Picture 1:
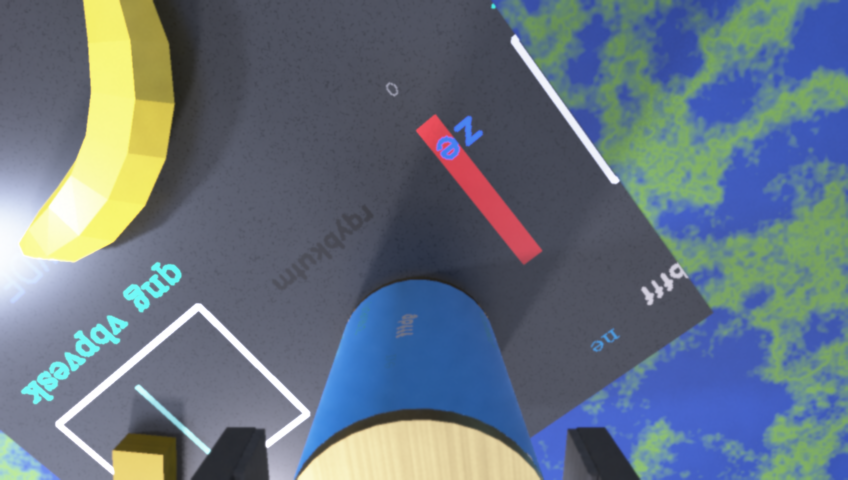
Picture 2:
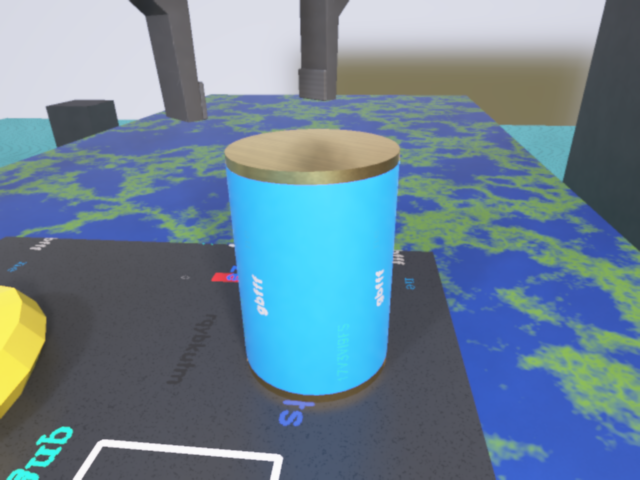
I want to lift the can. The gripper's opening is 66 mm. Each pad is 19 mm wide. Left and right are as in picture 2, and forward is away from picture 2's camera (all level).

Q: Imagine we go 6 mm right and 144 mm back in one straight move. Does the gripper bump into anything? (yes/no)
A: no
